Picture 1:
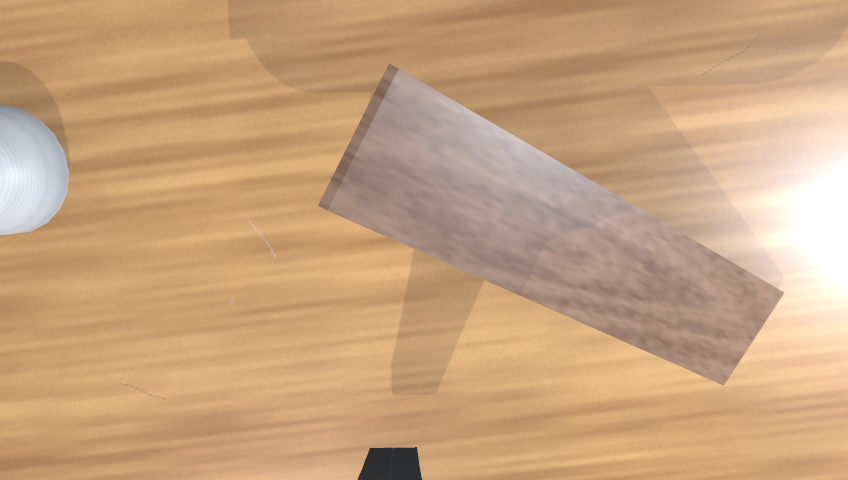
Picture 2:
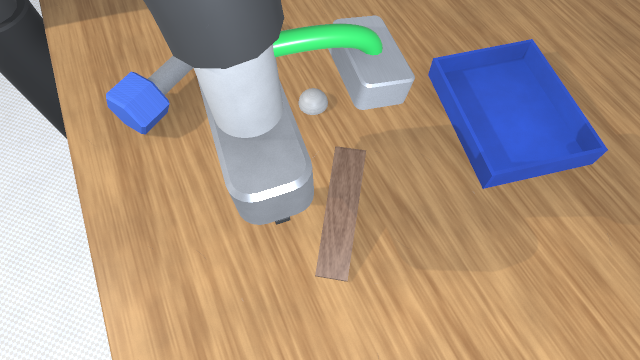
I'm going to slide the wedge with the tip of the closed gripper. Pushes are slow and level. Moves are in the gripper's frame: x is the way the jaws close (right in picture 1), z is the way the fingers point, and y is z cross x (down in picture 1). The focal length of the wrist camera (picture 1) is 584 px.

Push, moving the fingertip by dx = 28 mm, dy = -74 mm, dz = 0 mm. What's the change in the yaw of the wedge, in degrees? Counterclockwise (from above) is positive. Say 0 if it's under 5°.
-19

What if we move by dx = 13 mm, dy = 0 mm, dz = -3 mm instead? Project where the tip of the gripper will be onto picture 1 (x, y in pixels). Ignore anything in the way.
(444, 465)
